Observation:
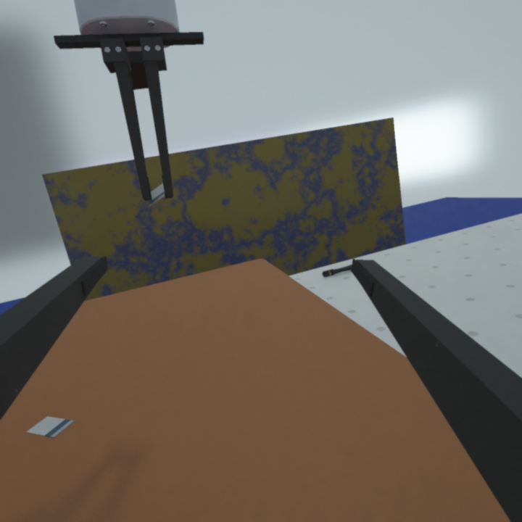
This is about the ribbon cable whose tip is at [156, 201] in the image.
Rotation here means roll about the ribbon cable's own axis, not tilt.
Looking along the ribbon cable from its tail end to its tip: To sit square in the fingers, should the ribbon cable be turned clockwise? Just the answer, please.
No
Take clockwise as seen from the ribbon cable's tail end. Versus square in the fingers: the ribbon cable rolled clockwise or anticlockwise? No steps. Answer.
Clockwise
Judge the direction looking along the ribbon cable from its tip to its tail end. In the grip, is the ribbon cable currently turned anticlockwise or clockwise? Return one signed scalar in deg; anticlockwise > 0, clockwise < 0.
31
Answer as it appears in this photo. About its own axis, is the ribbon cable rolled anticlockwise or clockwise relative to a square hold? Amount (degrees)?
31° anticlockwise
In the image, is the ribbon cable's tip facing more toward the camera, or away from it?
Toward
